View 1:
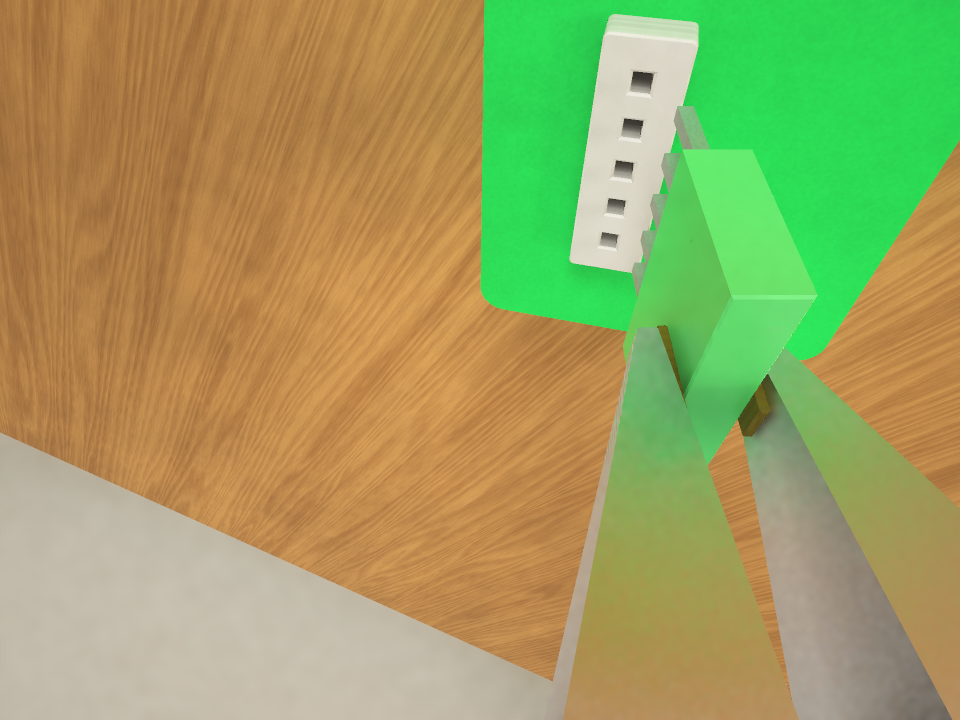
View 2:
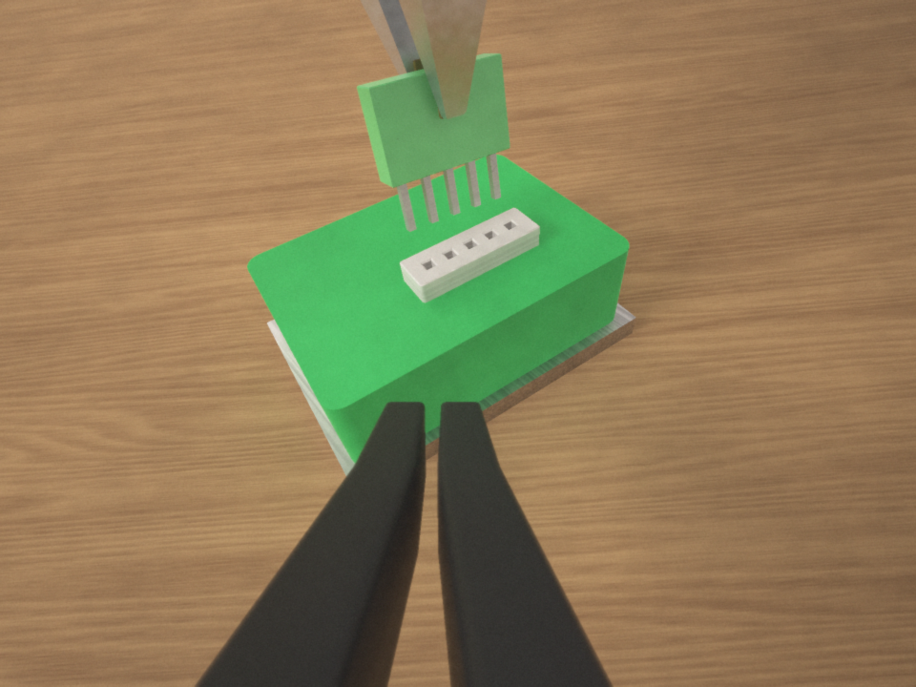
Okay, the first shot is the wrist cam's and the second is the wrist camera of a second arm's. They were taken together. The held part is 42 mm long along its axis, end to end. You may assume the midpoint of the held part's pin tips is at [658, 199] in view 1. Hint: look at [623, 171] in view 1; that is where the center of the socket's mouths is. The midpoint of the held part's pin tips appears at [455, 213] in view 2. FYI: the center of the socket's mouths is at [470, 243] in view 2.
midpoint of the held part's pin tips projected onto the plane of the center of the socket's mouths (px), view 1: [661, 172]
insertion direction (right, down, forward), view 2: [0.10, 0.64, 0.76]
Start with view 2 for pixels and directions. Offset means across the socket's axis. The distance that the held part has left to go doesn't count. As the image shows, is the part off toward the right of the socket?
No
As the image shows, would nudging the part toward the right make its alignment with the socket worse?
No
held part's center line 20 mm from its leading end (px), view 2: [444, 149]
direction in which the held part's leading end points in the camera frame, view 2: [0.16, 0.80, 0.58]
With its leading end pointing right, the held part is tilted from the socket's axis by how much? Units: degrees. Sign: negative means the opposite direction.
+3
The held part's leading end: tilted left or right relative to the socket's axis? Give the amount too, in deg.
3° right
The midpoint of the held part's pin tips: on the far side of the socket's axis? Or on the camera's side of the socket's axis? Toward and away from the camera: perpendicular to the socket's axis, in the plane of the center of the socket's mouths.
far side
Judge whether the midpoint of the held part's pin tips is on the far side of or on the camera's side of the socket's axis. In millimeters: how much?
5.4 mm to the far side
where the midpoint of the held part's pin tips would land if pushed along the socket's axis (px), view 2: [457, 234]
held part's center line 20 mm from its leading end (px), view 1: [681, 284]
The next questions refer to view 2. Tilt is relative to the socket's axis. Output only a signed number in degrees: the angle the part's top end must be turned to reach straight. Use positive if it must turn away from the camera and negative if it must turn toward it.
-14
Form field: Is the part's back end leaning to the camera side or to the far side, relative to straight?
The back end leans 14° to the far side.
